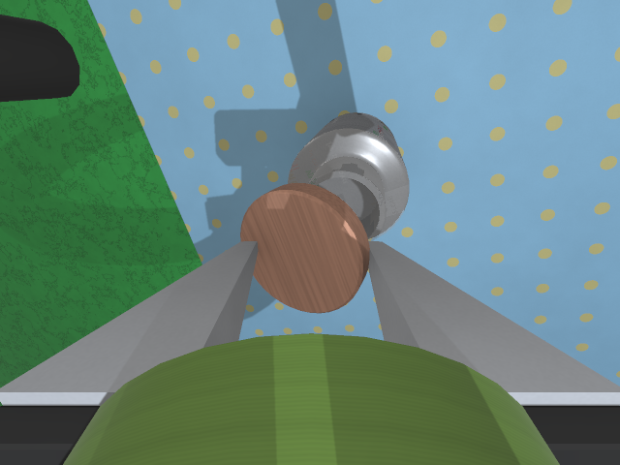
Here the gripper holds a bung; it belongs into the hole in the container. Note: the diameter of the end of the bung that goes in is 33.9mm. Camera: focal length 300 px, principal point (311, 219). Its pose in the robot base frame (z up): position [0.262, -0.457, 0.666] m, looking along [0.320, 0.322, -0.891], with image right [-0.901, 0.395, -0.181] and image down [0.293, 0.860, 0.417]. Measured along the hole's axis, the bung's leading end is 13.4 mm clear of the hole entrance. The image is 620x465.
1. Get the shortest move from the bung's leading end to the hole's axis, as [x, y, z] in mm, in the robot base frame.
[-4.8, 1.8, 0.0]

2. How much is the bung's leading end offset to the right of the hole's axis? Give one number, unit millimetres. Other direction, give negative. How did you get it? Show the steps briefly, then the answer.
Leading end at (325, 226), hole at (341, 213)
Gap along the axis ≈ 13.4 mm
Pushed straight in, it lands at (329, 213)
Its miss has a component of 11.0 px to the left
Scale that way ≈ 2.2 px/mm
Offset = 11.0 / 2.2 = 5.0 mm
Answer: -5.0

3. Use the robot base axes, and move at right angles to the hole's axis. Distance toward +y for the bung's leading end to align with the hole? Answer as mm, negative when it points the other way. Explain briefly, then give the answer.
Move to the right ≈ 5.0 mm, along [-0.81, 0.58, 0.00]
Move further from the camera ≈ -1.4 mm, along [0.58, 0.81, 0.00]
y: 5.0 × 0.58 + -1.4 × 0.81 = 1.8 mm
Answer: 1.8

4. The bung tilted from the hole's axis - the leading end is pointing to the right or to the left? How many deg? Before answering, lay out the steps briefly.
Leading end at (325, 226)
20 mm back along its center line: (304, 247)
If it were straight, that would be at (317, 250)
The difference has a component of 14.0 px to the left
At about 2.78 px/mm, that's 14.0 / 2.78 = 5.0 mm
Its tail end leans asin(5.0 / 20) = 14° that way, so its leading end points to the right
Answer: 14° right

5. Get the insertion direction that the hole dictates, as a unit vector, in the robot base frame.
[0.00, 0.00, -1.00]
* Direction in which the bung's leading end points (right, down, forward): [0.43, -0.37, 0.83]
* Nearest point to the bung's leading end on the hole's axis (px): (338, 226)
